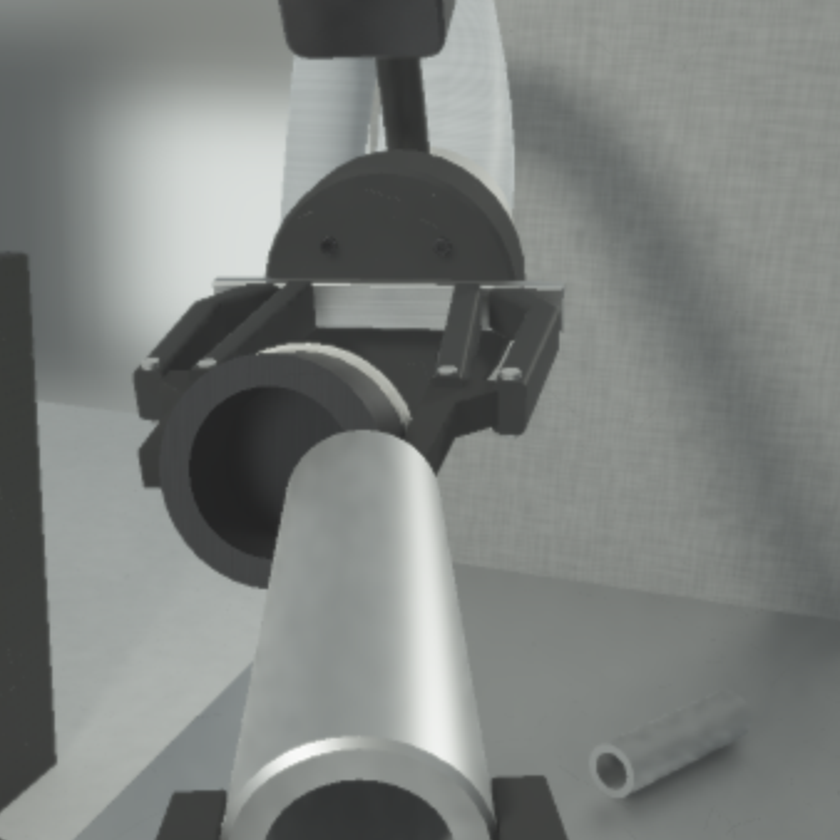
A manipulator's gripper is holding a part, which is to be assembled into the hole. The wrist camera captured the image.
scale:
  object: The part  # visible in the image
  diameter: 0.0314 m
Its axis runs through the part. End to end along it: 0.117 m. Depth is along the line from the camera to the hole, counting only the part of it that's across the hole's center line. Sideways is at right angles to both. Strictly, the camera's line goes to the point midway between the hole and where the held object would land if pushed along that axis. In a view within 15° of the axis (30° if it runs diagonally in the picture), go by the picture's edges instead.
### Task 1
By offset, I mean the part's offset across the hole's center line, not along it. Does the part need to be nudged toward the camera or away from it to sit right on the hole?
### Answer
Away from it

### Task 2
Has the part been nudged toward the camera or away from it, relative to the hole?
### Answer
Toward it

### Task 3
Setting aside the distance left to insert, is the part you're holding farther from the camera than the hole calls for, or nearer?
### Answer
Nearer

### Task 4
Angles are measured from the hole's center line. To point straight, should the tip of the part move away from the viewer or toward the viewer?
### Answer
toward

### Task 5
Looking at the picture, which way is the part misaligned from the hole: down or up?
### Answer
Down

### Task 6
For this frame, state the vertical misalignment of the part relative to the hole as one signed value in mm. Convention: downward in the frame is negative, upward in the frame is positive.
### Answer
-14 mm

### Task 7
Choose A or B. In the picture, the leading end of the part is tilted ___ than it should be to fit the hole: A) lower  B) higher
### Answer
B
